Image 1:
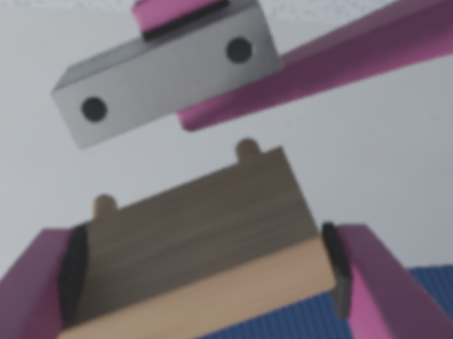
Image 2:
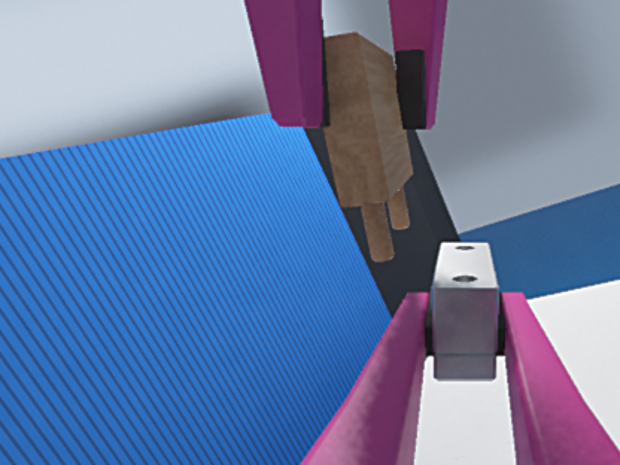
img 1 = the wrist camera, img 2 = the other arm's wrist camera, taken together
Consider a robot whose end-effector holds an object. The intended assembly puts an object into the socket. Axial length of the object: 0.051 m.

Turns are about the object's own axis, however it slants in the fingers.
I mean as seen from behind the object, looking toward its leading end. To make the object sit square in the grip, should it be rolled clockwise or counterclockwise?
Clockwise
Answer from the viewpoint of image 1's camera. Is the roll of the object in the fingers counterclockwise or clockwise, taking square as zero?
Counterclockwise
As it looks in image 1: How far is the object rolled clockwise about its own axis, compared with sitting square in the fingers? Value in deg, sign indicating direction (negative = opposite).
-20
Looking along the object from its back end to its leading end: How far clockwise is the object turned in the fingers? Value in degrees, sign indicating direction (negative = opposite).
-20
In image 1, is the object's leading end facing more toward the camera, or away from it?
Away
